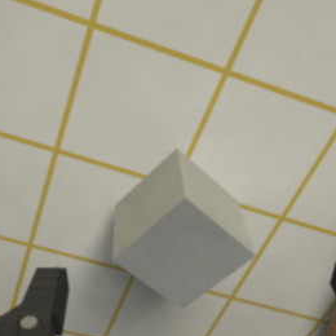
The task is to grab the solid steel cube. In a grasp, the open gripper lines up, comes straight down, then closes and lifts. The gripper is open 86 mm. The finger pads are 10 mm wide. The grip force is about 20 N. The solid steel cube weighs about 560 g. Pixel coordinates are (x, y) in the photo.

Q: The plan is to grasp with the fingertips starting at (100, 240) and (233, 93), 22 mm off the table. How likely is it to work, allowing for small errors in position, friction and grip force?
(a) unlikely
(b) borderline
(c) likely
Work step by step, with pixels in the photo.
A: Way in: clear.
The fingers overlap it by 20 mm from their tips.
They meet a corner or a slope.
That's too steep for friction to hold.
Answer: a
